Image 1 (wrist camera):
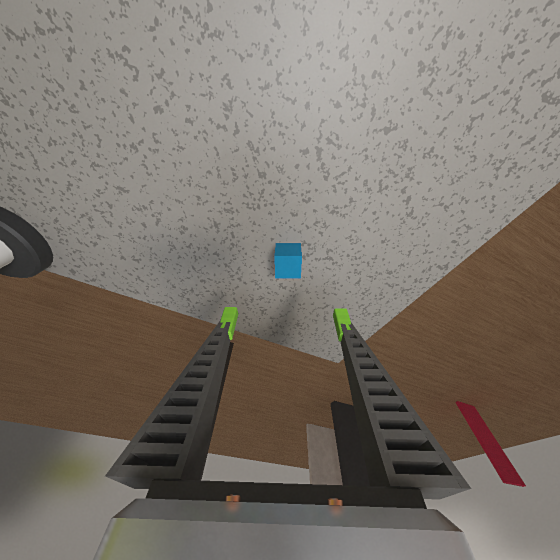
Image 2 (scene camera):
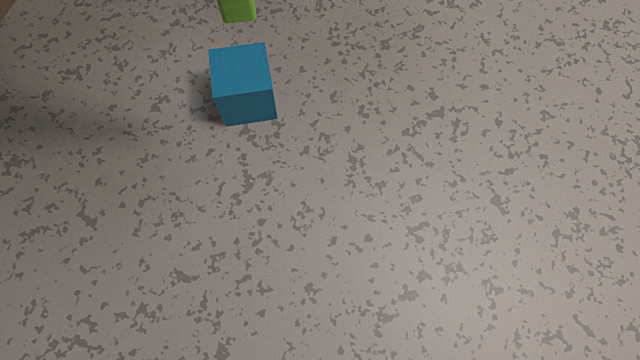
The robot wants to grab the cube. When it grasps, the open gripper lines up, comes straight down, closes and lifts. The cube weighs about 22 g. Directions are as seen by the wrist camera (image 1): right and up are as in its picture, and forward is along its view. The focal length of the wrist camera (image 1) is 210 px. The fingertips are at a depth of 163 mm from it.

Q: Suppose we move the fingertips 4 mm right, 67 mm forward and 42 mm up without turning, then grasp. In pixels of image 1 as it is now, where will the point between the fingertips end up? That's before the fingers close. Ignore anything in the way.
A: (287, 264)

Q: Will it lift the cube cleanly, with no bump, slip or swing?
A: Yes.
